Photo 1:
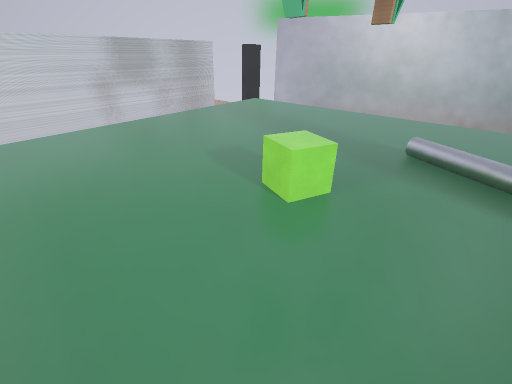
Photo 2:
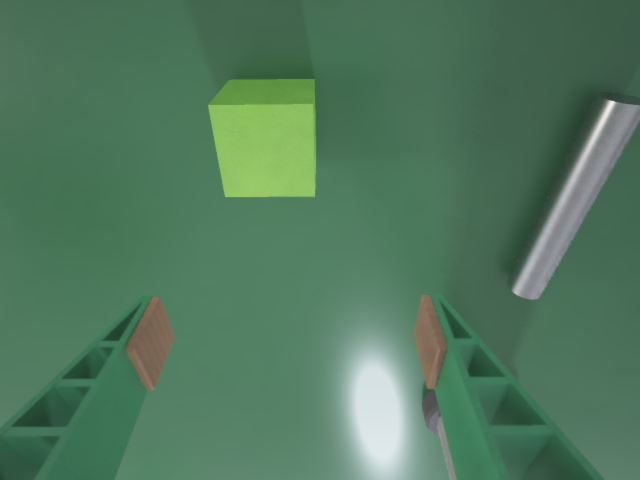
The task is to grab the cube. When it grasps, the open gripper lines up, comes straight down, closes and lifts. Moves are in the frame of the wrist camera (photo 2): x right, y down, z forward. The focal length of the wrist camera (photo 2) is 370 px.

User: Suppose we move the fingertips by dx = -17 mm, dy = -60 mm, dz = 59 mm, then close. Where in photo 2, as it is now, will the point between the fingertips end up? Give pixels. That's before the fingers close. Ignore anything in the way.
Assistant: (266, 160)

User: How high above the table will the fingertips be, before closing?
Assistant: 52 mm

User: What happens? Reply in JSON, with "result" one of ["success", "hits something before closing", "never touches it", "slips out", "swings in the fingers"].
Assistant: {"result": "never touches it"}

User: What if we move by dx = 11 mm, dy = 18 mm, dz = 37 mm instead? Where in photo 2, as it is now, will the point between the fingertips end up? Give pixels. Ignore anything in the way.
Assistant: (326, 342)

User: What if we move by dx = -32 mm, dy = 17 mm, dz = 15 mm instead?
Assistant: (202, 357)

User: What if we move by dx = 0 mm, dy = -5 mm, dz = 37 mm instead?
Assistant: (299, 285)

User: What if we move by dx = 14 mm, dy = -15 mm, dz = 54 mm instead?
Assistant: (333, 259)

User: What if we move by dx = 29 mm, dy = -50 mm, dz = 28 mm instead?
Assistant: (373, 169)

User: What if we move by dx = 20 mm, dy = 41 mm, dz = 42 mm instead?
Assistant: (346, 393)

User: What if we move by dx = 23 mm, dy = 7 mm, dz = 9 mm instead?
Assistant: (364, 331)

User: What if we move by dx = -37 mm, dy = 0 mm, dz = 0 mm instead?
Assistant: (170, 315)
